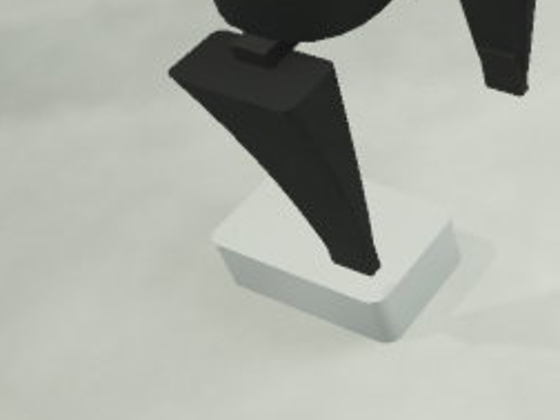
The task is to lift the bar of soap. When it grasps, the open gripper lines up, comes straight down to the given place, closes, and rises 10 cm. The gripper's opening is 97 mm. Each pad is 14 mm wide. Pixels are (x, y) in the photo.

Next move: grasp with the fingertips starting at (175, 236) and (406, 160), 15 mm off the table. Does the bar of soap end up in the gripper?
No
